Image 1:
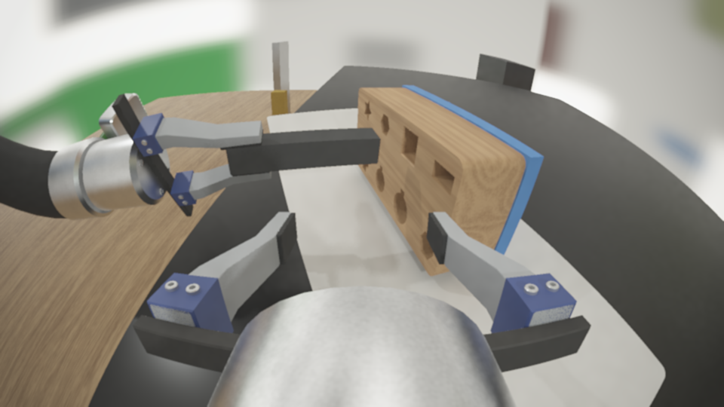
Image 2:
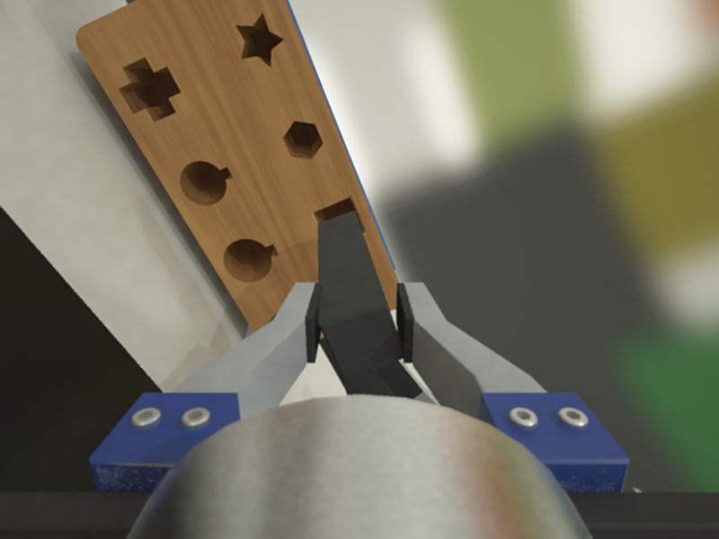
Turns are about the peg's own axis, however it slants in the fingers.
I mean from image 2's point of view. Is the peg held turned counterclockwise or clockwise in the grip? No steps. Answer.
counterclockwise
